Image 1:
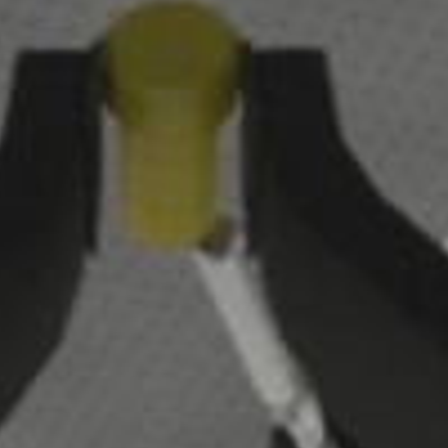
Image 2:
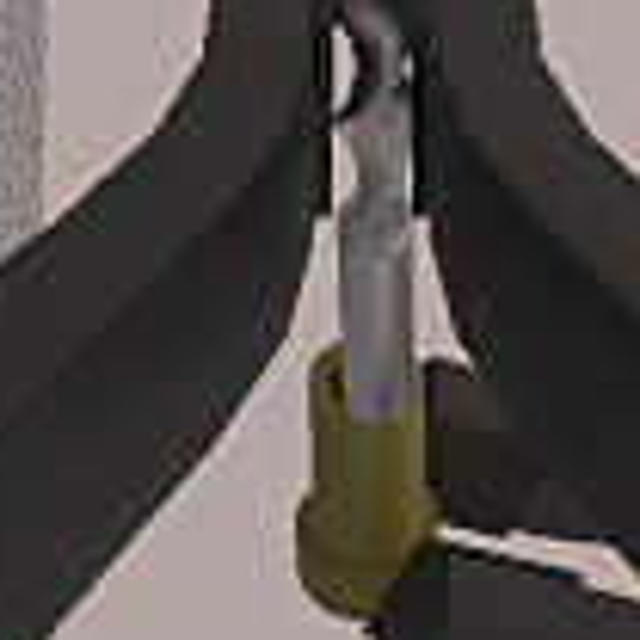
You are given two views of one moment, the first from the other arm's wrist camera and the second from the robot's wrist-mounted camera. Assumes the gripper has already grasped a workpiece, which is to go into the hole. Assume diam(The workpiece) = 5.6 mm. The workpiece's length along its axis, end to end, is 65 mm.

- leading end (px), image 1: (214, 235)
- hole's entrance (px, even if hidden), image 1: (168, 208)
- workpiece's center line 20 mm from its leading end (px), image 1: (262, 341)
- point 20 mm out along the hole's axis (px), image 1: (165, 323)
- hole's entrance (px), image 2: (366, 379)
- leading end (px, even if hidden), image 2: (378, 394)
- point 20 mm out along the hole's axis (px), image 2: (365, 202)
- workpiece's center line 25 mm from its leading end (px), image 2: (375, 246)
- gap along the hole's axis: 3.4 mm
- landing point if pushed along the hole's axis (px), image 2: (378, 423)
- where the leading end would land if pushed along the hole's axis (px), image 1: (215, 215)

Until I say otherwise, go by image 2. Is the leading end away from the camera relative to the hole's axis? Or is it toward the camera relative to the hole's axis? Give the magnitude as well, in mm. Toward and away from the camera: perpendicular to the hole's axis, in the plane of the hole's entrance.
toward, 4.6 mm

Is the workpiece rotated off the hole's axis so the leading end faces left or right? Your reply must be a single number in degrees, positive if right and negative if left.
0

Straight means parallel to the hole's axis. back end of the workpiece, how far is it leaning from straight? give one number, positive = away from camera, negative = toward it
-17°

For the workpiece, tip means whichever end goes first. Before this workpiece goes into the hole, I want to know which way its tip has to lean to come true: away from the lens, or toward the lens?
Toward the lens
